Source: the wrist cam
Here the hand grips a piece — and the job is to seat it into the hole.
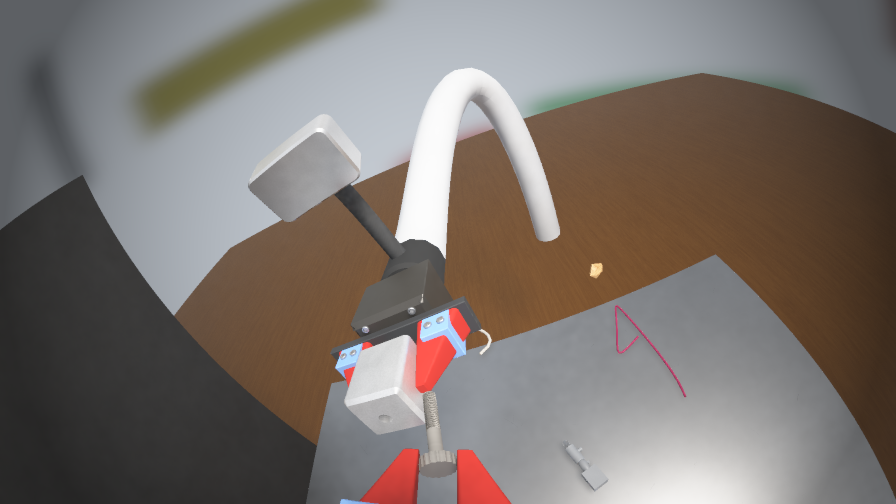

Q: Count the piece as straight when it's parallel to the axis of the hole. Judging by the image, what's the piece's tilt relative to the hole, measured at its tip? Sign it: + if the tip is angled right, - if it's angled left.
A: -8°
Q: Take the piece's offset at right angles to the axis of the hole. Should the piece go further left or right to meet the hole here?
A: left
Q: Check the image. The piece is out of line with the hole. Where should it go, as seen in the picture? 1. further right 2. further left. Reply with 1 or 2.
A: 2
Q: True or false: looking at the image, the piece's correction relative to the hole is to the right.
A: False
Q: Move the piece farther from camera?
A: Yes
